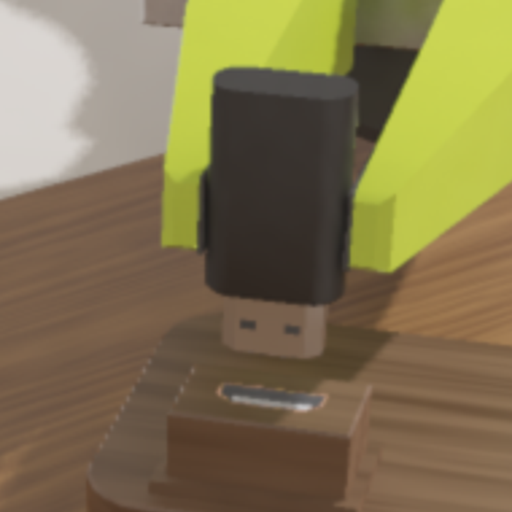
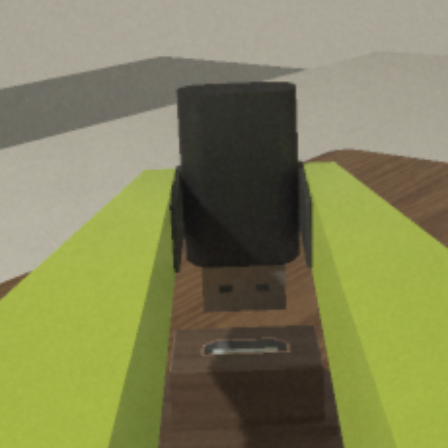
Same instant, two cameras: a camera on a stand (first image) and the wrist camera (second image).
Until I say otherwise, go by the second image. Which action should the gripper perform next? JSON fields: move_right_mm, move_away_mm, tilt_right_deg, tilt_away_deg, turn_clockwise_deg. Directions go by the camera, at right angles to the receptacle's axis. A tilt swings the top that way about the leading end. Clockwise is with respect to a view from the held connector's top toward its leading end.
{"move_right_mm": -0.2, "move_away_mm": 0.0, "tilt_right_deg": 0, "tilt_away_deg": 0, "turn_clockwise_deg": 0}
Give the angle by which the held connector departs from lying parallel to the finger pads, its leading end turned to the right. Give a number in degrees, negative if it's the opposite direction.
0
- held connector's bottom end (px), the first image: [272, 348]
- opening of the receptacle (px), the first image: [270, 398]
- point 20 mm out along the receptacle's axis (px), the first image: [277, 265]
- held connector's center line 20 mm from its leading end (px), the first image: [278, 213]
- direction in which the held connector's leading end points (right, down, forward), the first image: [0.00, 0.81, 0.59]
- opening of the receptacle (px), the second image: [245, 346]
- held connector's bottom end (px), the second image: [244, 306]
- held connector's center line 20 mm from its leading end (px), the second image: [240, 195]
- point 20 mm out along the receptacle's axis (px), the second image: [241, 238]
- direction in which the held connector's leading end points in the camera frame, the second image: [0.05, 0.96, 0.27]
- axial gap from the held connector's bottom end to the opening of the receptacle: 7.6 mm
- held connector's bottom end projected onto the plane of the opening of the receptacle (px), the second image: [246, 346]
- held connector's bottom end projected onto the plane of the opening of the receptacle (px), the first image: [269, 398]
